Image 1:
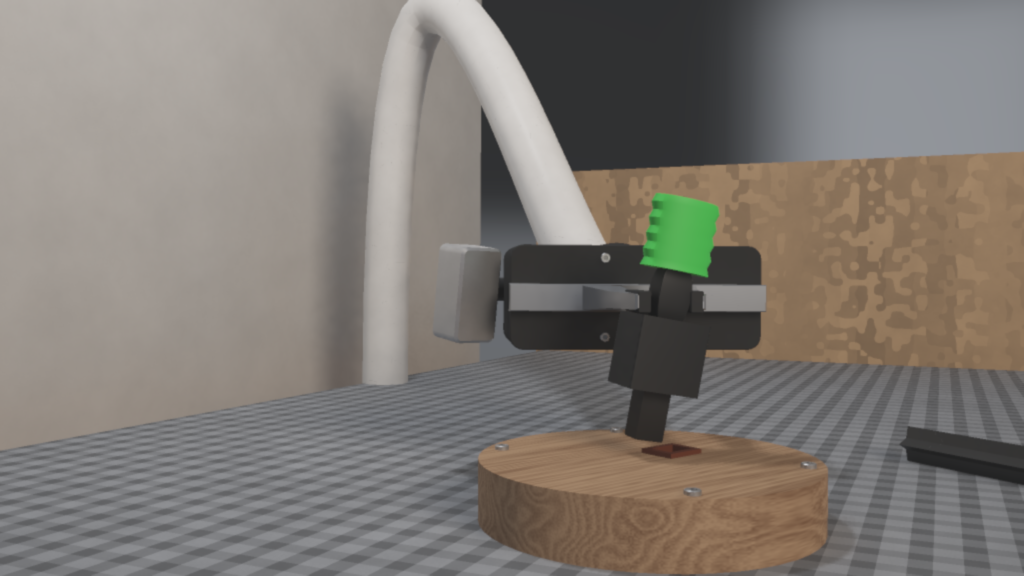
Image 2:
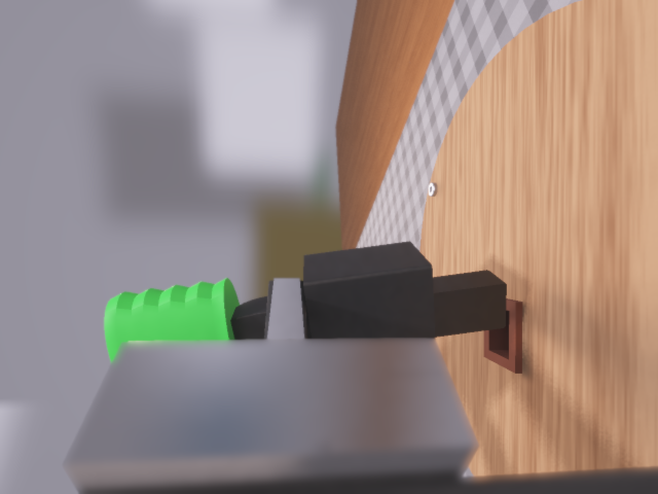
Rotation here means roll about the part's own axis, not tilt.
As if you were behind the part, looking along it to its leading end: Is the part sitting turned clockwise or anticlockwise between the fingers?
anticlockwise
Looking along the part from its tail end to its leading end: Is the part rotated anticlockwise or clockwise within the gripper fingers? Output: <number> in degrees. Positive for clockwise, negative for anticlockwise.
-17.1
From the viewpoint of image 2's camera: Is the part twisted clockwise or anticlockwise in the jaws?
anticlockwise
